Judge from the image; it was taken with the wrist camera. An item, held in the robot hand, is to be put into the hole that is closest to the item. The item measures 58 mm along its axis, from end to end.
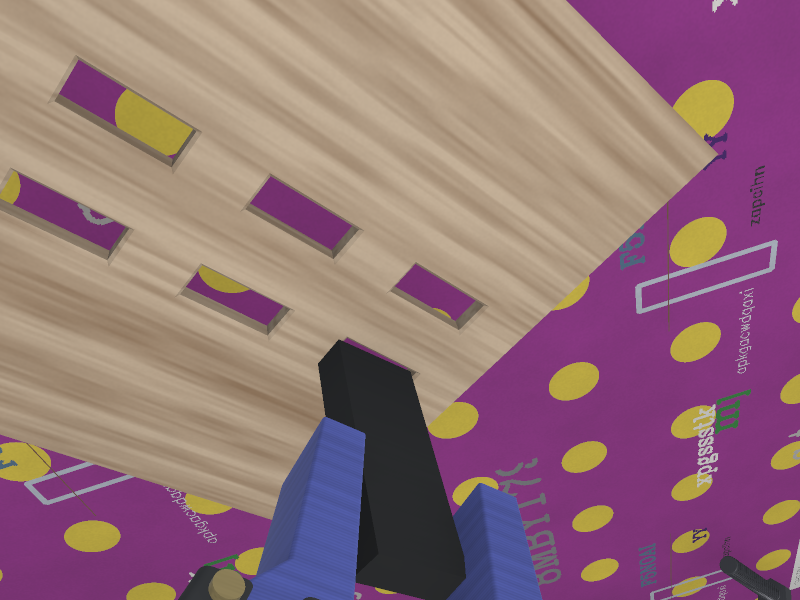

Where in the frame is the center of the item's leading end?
(365, 367)

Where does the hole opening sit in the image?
(371, 369)

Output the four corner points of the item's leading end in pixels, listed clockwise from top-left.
(338, 339), (410, 371), (389, 393), (317, 363)

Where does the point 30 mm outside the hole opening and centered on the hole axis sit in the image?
(393, 464)

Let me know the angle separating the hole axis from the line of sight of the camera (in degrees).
44.1°

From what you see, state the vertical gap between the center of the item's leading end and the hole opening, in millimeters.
0 mm

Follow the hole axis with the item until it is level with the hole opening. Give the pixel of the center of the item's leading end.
(365, 367)

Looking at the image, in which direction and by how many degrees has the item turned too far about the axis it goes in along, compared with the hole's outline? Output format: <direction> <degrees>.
counterclockwise 2.3

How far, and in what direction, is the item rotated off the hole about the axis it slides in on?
2.3 degrees counterclockwise

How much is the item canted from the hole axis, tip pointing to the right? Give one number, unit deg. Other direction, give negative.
0.0

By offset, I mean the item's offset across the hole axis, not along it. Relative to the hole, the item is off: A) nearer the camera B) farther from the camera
A

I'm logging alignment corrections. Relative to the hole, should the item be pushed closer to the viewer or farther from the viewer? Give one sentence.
It should be pushed farther from the viewer.

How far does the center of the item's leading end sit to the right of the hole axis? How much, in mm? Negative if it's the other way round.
-1

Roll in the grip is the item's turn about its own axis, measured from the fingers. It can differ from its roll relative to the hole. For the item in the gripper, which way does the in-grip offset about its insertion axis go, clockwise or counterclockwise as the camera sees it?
clockwise

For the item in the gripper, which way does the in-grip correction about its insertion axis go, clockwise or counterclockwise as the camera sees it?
counterclockwise
